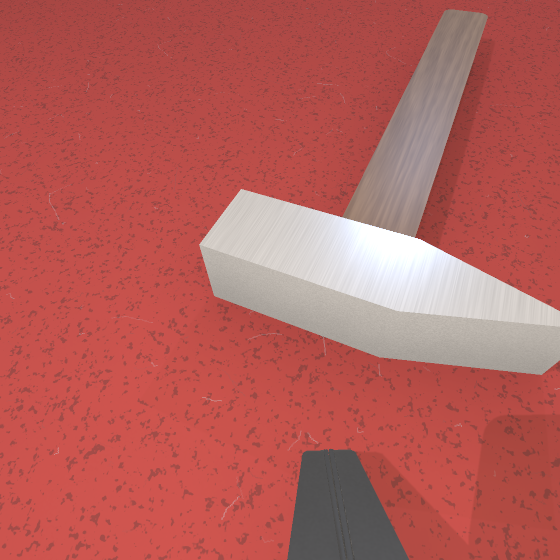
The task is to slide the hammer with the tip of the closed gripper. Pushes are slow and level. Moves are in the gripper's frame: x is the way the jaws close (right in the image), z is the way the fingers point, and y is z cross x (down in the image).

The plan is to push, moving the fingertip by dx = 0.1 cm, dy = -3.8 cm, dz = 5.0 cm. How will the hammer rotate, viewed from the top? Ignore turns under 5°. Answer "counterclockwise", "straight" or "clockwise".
clockwise
